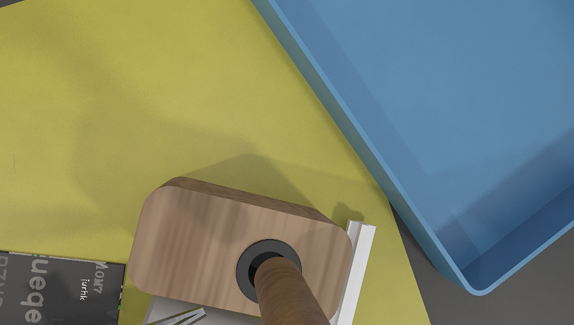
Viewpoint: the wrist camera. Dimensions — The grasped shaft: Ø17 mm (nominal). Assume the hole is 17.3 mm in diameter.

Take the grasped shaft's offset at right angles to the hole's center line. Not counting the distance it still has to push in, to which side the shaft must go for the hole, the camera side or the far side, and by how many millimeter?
To the far side, 2.9 mm.

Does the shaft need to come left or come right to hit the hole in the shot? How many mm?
Left, 2.0 mm
